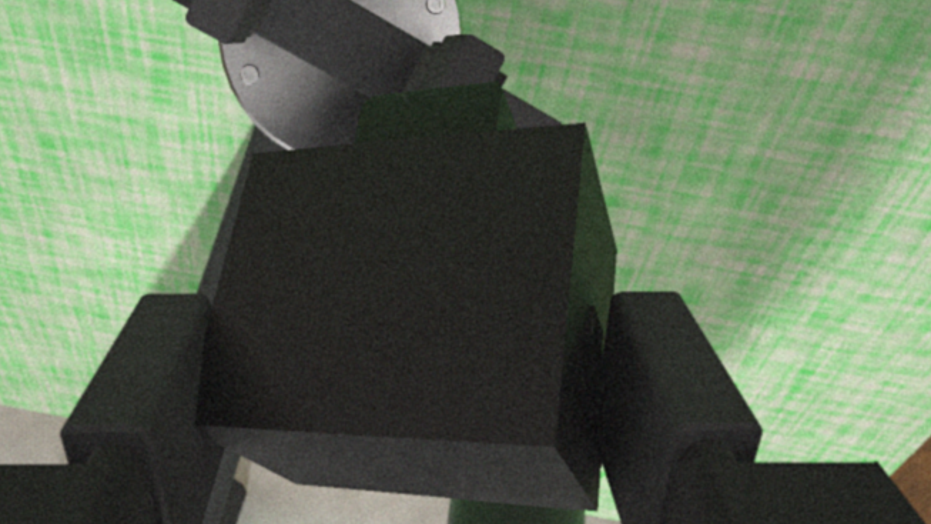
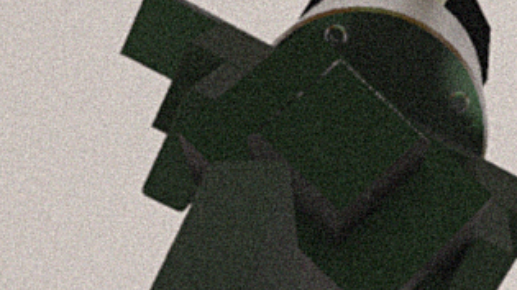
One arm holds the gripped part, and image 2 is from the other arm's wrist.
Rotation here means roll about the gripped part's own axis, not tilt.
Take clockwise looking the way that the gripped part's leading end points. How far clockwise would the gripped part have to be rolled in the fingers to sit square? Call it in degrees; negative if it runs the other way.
20
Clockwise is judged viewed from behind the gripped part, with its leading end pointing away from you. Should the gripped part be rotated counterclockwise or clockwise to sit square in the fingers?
clockwise
